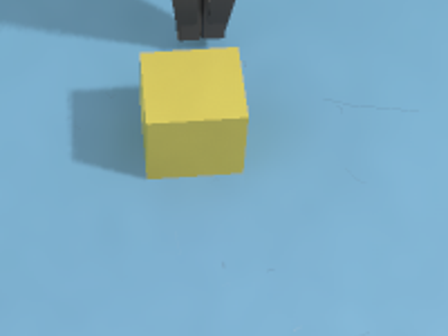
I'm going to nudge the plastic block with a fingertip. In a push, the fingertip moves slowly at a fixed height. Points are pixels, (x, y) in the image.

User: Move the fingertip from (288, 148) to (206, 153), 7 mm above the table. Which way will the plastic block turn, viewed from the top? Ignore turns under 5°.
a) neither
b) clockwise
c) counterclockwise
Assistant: b
